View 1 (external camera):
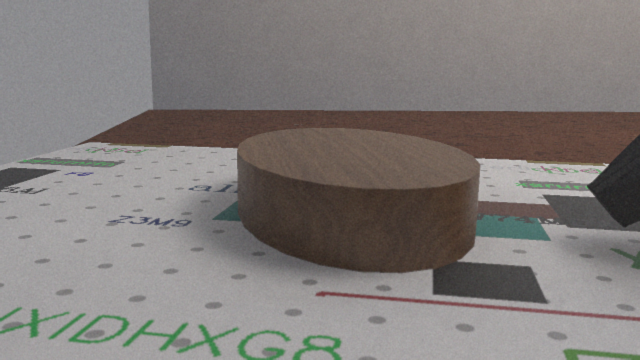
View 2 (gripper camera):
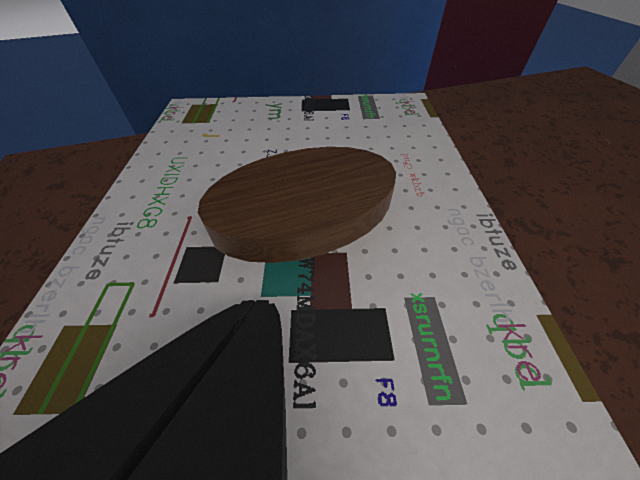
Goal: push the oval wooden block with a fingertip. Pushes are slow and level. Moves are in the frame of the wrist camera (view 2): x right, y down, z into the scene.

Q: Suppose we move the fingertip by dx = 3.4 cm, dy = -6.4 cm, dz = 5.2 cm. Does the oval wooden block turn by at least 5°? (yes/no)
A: yes
